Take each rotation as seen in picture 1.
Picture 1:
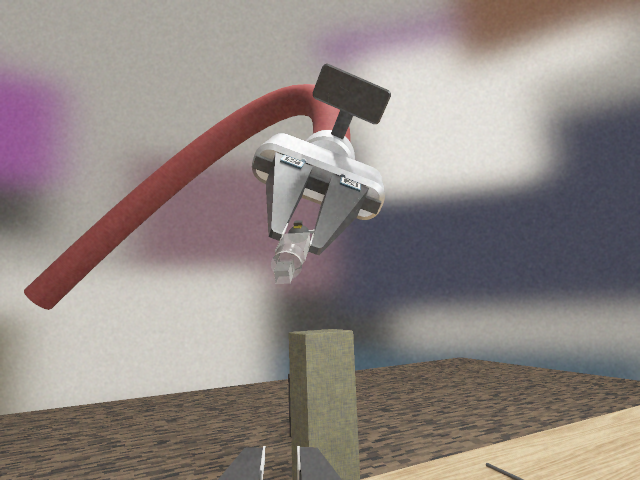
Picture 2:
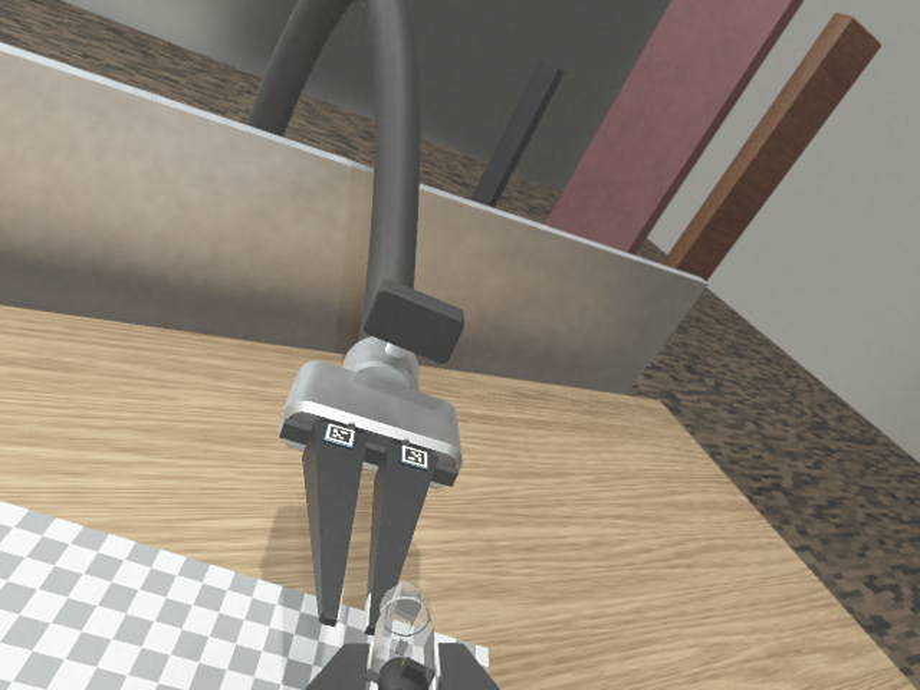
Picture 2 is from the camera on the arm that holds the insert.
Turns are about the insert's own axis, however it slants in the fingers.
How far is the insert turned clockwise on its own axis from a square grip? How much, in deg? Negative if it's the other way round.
-25

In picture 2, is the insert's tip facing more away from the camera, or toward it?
Away

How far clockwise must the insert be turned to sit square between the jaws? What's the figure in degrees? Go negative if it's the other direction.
25
